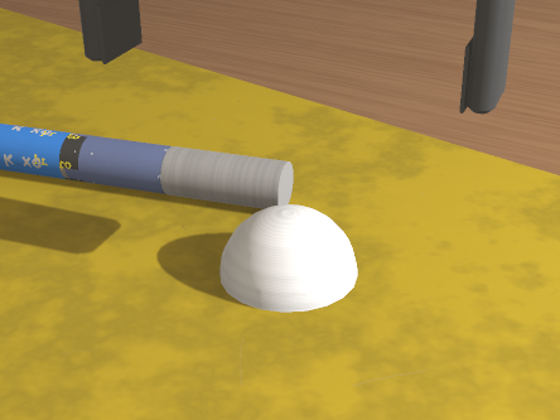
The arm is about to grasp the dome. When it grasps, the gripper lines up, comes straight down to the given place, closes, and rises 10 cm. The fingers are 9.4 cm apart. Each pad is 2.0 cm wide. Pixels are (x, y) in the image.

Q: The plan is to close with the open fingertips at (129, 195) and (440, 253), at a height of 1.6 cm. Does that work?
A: No
